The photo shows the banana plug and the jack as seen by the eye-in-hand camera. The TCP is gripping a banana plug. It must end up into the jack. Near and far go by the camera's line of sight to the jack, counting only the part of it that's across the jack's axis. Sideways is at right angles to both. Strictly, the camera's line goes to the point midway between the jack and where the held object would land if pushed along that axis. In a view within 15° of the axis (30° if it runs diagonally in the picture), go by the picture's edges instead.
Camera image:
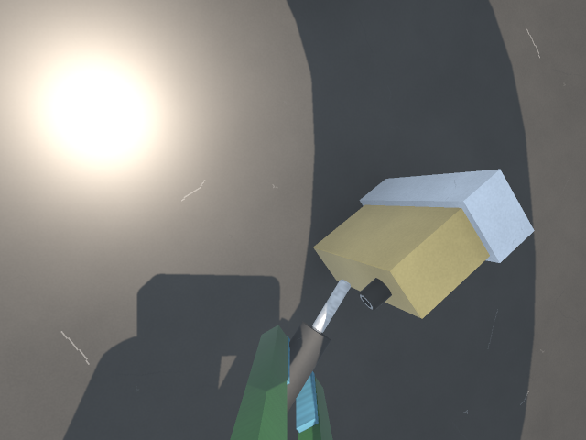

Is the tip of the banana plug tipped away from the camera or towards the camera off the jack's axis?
Towards
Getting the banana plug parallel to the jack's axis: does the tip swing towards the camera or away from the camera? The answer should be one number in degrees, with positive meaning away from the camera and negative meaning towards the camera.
9
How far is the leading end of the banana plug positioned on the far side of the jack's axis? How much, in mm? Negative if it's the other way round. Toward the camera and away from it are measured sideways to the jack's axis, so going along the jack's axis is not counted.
-7.2
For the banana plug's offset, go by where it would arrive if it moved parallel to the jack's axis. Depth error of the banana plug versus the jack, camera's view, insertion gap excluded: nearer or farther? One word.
nearer
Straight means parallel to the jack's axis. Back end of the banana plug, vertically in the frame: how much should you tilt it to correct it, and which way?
17°, up
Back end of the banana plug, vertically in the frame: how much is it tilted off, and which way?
17°, down
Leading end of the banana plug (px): (346, 281)
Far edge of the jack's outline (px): (365, 302)
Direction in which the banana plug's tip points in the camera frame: [0.53, -0.84, 0.12]
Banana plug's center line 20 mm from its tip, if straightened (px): (298, 322)
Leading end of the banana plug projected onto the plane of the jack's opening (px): (351, 277)
